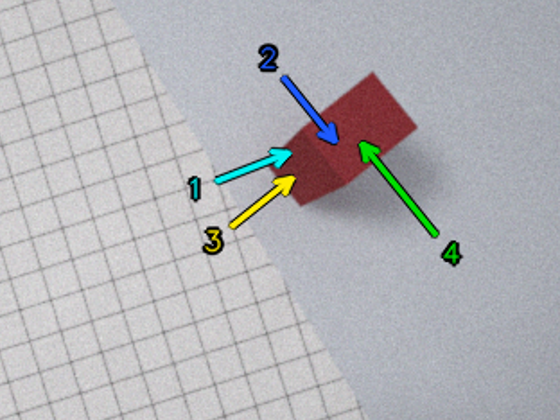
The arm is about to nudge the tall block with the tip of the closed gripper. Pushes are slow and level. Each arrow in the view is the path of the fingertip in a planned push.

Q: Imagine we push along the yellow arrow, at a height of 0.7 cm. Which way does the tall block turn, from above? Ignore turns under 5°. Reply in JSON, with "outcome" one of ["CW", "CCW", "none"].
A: {"outcome": "none"}
